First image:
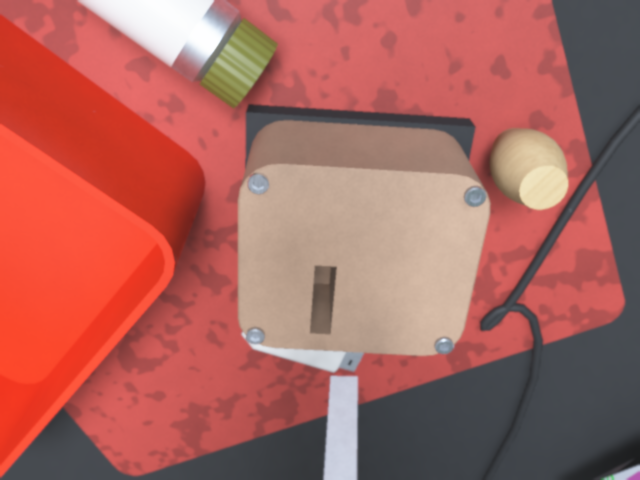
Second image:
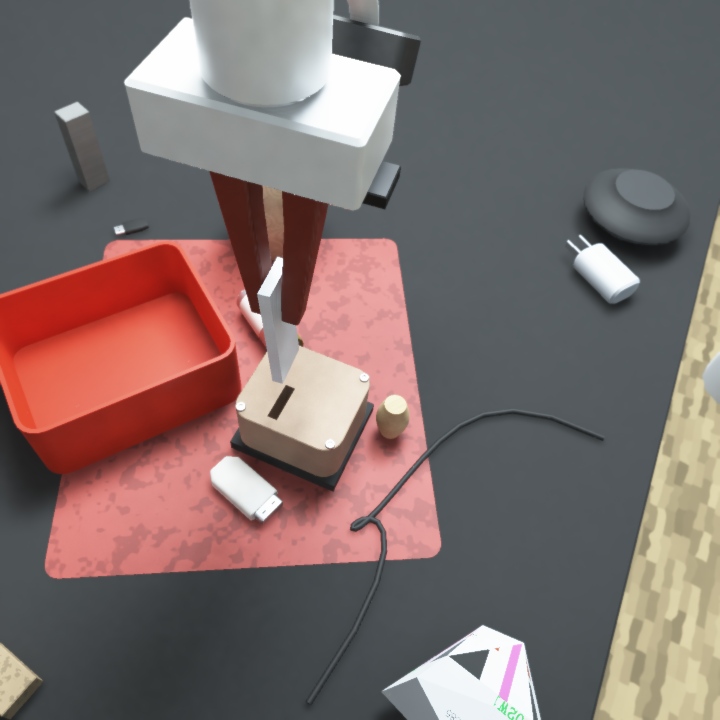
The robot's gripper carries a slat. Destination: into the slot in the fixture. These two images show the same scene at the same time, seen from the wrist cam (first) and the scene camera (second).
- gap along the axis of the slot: 44.3 mm

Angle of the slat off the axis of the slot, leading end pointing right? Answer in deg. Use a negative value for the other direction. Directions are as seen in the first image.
3.6
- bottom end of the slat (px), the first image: (344, 415)
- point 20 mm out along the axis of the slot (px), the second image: (280, 384)
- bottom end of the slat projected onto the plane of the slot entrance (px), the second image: (287, 406)
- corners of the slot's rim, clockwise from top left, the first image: (314, 265), (337, 266), (330, 334), (309, 333)

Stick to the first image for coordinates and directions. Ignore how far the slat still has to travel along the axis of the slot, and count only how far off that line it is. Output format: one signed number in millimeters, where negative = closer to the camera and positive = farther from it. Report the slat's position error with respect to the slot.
1.8

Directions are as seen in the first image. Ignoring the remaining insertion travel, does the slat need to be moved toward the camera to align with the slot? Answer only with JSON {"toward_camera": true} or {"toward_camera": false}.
{"toward_camera": true}
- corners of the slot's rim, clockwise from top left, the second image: (285, 384), (295, 388), (276, 420), (267, 416)
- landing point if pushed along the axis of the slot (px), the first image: (338, 305)
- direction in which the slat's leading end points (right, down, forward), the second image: [-0.01, 0.59, 0.81]
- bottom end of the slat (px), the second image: (286, 365)
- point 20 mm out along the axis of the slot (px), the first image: (323, 344)

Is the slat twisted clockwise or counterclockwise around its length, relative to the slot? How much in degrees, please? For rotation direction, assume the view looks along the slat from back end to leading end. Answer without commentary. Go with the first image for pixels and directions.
counterclockwise, 5.2°

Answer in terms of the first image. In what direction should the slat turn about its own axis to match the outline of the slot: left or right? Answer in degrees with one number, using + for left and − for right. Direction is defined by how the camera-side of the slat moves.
-5.2
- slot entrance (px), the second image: (281, 402)
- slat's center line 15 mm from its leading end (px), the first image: (342, 466)
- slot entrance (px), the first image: (322, 301)
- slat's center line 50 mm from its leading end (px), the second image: (277, 305)
